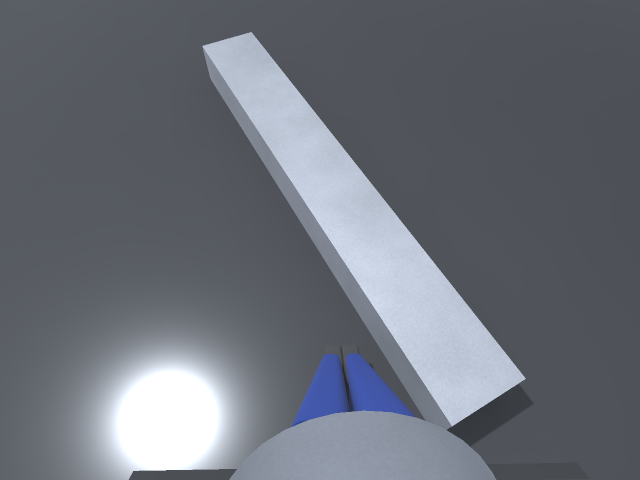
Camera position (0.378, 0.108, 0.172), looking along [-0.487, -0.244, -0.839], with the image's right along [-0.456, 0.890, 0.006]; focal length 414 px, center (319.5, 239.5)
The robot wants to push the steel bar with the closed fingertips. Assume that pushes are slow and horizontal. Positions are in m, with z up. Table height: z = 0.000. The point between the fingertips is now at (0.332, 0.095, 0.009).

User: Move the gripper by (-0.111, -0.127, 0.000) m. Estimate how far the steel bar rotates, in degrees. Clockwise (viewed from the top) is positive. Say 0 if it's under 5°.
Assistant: 0
